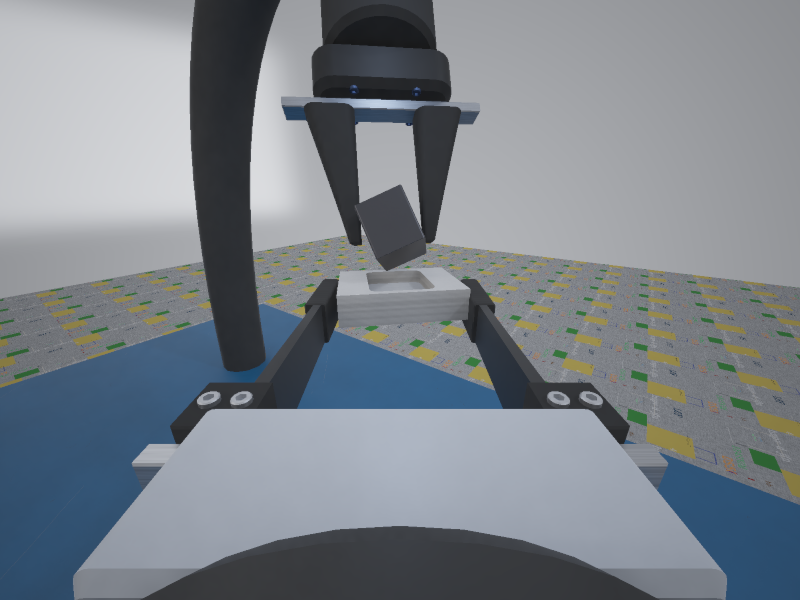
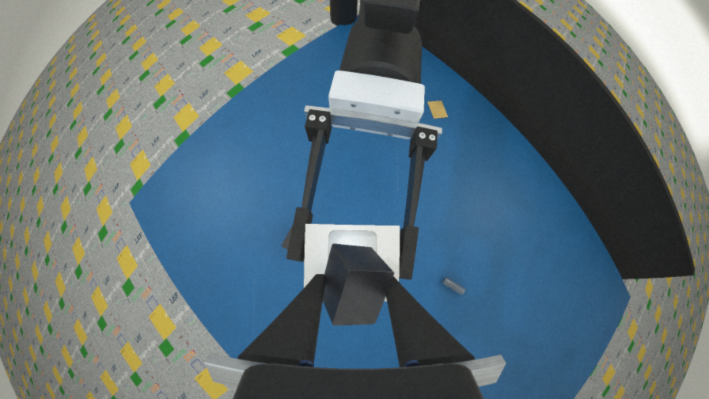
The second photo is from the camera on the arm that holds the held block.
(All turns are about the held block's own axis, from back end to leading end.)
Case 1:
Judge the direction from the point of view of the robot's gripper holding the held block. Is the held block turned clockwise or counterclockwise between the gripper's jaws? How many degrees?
clockwise, 14°
